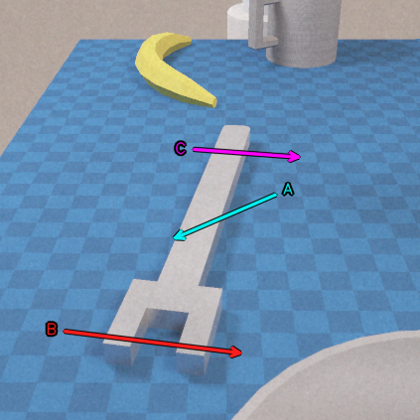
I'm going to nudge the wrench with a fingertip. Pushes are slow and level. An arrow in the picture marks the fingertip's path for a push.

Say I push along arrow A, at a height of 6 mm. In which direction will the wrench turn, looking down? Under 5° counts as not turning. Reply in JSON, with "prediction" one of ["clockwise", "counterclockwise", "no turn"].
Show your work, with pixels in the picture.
The push goes from (275, 194) to (175, 237).
In the picture, it goes mostly left.
The center of mass is at (203, 225).
The push's line passes through the center of mass.
Pushing left, through the center of mass, slides it with almost no turn.
Answer: {"prediction": "no turn"}
